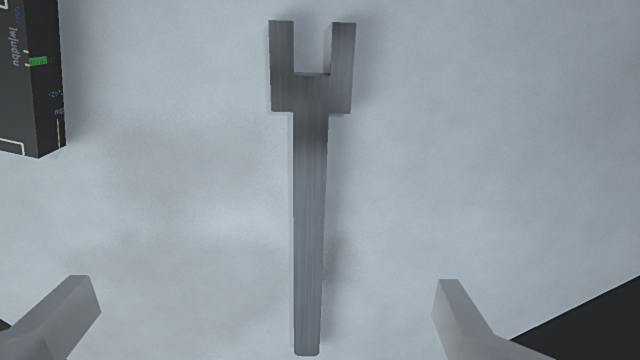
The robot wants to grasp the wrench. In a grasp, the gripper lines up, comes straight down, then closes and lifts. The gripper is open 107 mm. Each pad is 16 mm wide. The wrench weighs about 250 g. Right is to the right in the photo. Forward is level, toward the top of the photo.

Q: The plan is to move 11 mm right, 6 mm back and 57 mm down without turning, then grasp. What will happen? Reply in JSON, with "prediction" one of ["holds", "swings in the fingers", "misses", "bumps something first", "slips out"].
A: {"prediction": "misses"}

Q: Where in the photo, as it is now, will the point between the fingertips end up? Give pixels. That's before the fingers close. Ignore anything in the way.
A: (307, 217)

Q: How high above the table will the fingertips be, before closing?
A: 19 mm
